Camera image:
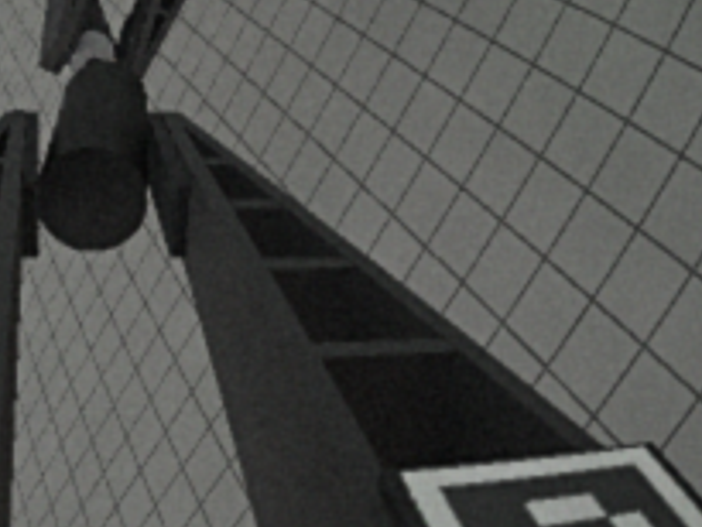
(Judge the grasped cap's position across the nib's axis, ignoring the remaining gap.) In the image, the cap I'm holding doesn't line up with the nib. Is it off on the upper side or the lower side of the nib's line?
upper
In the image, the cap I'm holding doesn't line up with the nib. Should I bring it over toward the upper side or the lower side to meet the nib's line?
lower
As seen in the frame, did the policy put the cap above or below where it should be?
Above
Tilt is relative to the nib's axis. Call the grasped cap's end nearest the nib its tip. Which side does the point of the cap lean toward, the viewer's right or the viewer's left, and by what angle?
The viewer's right, 5.6°
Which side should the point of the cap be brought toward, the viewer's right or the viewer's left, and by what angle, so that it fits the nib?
The viewer's left, 5.6°
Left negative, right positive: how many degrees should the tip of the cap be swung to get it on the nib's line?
-5.6°
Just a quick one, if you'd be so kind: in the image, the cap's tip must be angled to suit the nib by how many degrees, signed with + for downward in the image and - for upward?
+2.1°
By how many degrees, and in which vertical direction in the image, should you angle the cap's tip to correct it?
2.1° down
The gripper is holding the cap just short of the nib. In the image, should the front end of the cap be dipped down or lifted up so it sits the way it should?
down
